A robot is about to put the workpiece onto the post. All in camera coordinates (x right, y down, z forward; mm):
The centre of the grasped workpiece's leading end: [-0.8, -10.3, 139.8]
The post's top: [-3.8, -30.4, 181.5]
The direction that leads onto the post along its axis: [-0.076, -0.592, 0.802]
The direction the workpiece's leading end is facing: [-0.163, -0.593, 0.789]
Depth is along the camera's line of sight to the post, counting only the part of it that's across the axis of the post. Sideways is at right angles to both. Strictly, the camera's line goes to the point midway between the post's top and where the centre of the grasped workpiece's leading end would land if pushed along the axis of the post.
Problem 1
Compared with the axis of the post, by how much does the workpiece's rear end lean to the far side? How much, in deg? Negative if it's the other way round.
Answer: 1.0

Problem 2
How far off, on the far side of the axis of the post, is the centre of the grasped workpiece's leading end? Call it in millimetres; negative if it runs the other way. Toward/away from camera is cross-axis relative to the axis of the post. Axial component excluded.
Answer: -8.5

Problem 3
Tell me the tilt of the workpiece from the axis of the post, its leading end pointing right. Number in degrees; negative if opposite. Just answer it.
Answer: -4.9
